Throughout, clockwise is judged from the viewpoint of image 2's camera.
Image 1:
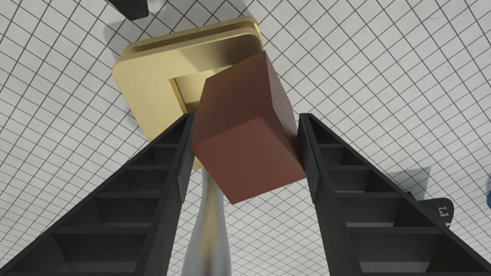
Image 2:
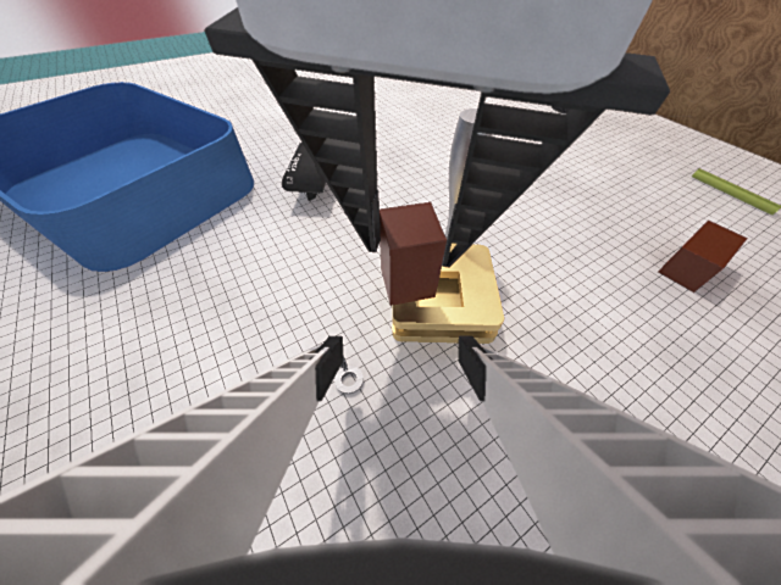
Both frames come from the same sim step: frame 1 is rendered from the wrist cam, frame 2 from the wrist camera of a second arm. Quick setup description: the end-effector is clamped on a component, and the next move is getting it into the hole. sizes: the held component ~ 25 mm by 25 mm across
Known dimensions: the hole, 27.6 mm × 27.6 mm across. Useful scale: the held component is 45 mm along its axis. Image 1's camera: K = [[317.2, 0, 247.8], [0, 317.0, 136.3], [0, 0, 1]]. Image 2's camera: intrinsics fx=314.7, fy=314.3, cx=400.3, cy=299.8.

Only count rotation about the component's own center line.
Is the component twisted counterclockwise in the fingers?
Yes
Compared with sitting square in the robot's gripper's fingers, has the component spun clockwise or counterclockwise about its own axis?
Counterclockwise
